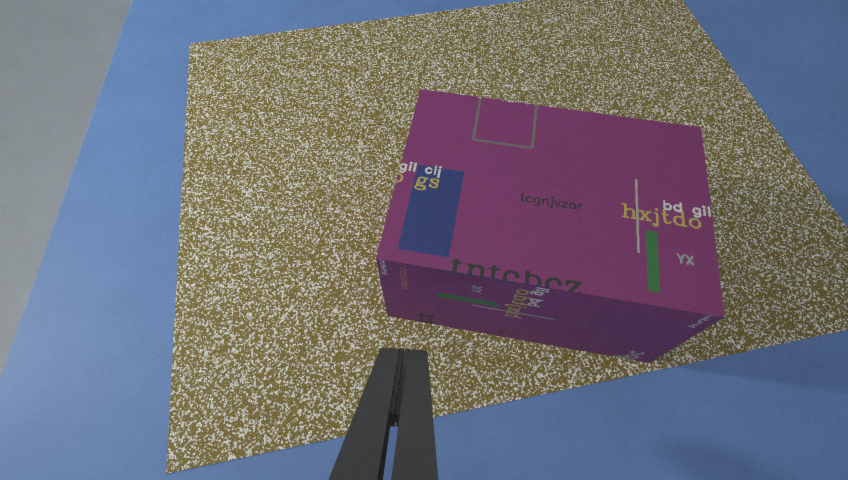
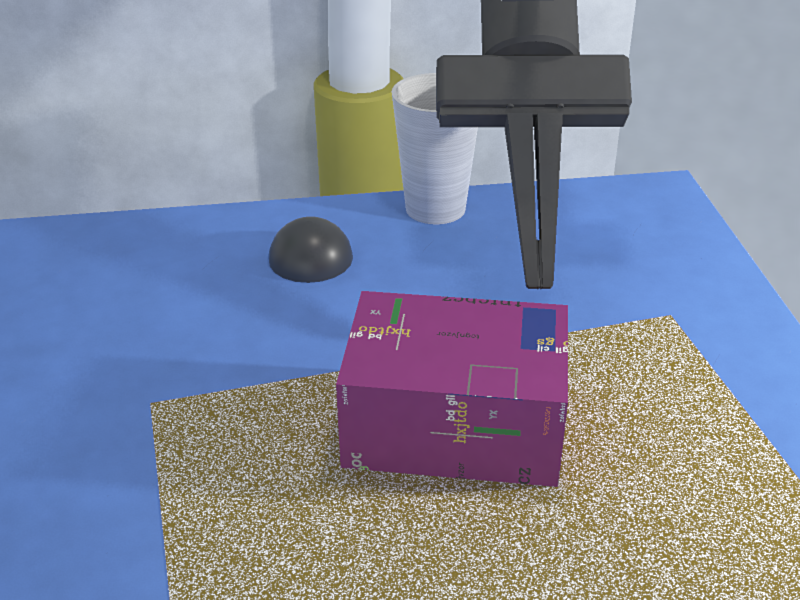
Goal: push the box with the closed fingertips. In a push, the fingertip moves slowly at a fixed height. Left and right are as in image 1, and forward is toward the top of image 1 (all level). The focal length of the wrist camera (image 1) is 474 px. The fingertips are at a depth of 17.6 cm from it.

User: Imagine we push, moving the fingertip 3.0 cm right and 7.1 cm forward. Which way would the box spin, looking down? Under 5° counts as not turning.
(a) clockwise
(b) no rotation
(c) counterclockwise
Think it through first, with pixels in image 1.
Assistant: The push goes from (404, 354) to (474, 195).
In image 1, it goes mostly up.
The center of mass is at (535, 226). Projected to the push's height, it's at (545, 201).
The push's line passes left of the center of mass.
Pushing up, left of the center of mass, turns it clockwise.
Answer: a

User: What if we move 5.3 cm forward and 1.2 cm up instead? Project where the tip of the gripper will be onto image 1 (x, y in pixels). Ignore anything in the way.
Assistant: (405, 214)

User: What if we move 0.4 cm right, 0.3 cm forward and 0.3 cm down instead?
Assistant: (415, 349)

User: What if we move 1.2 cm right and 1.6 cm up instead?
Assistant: (437, 341)

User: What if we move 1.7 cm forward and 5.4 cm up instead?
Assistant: (398, 243)

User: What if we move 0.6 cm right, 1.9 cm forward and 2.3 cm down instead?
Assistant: (420, 324)

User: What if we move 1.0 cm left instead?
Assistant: (378, 354)

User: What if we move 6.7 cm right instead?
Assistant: (585, 354)
